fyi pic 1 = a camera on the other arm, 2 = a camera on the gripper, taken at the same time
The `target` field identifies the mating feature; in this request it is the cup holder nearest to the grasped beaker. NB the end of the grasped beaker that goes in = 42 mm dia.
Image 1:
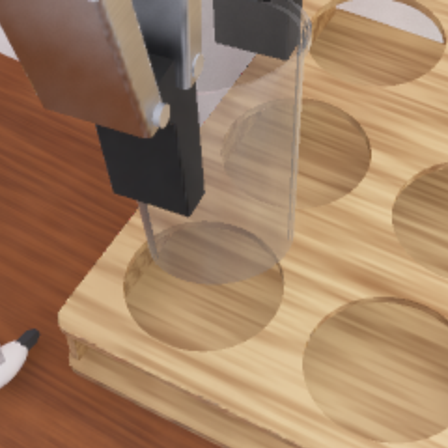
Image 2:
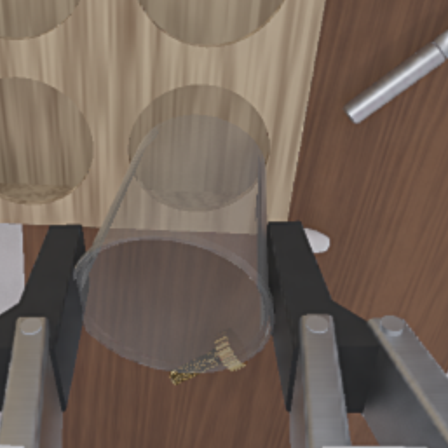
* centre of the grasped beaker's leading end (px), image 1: (220, 235)
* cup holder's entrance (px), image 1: (203, 283)
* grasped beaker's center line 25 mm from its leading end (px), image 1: (213, 160)
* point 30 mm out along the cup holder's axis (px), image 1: (201, 219)
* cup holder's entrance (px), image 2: (198, 152)
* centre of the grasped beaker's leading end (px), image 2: (199, 170)
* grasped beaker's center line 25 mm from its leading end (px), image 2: (188, 222)
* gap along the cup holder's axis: 25.4 mm
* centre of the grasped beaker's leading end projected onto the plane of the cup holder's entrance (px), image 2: (197, 137)
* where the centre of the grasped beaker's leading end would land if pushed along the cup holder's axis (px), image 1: (220, 289)
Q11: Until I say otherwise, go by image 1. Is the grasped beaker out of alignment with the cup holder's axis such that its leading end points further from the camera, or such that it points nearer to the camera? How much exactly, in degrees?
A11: 12 deg nearer
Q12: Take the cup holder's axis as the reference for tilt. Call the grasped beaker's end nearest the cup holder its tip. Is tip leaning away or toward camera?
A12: toward
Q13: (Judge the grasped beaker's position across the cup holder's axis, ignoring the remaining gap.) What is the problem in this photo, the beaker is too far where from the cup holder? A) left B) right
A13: B
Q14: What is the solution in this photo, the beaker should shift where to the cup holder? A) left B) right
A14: A
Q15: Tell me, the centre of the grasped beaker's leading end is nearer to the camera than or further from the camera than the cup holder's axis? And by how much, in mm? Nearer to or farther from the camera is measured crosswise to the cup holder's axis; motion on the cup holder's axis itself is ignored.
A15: 2.3 mm nearer
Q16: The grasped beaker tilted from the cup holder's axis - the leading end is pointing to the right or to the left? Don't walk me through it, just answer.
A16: right
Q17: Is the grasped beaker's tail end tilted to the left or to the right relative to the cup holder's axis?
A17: left
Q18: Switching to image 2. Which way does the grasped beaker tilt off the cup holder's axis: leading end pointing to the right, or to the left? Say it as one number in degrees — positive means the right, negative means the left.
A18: 10
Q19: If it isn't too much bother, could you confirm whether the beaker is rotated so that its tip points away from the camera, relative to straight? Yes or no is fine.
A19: No
